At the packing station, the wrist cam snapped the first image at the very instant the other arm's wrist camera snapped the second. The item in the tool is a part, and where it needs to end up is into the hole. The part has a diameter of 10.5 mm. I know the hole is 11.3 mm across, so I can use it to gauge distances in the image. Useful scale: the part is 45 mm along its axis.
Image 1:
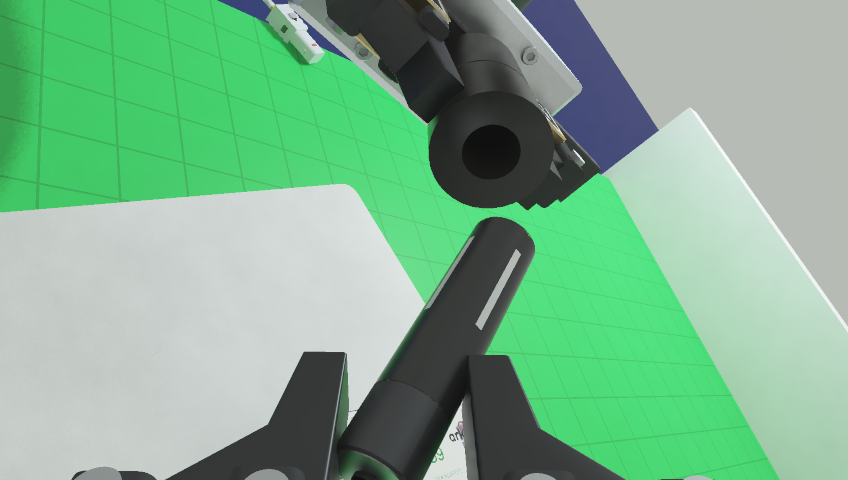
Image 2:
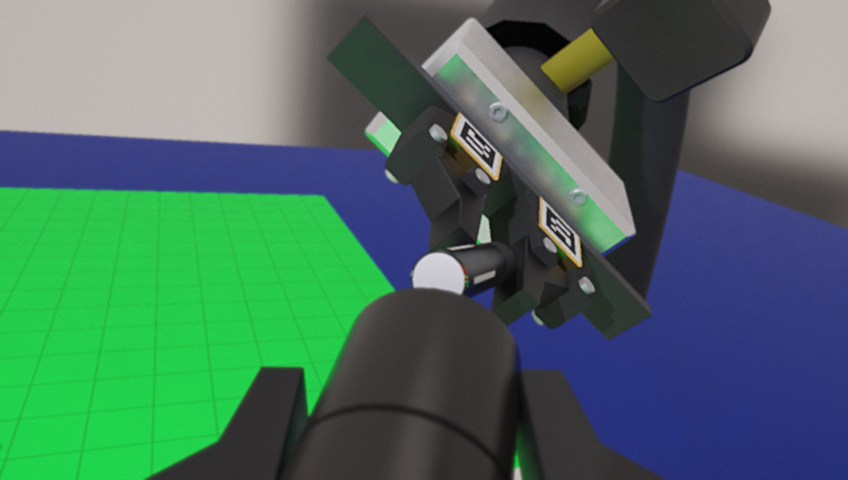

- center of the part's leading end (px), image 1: (504, 242)
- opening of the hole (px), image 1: (491, 152)
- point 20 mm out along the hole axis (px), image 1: (503, 200)
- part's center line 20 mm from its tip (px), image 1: (454, 329)
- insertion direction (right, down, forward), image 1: [-0.01, -0.51, 0.86]
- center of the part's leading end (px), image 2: (438, 280)
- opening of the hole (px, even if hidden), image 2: (432, 361)
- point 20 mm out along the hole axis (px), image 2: (452, 282)
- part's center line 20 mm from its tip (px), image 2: (468, 270)
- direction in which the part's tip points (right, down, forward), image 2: [-0.33, 0.03, -0.94]
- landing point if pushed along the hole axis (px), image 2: (409, 377)
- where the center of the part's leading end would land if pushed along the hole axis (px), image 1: (488, 175)
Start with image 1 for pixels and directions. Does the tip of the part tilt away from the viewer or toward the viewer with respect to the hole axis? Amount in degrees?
2.6 degrees toward
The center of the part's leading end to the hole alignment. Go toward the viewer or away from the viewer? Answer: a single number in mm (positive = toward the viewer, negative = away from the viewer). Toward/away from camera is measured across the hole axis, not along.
4
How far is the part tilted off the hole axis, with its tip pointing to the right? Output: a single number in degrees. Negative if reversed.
27.6
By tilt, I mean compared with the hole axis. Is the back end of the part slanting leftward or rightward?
It slants leftward.
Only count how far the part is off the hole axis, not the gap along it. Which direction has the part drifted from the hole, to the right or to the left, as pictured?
It has drifted to the left.
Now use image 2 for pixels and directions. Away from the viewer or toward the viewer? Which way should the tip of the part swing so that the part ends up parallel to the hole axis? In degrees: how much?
23.3 degrees away
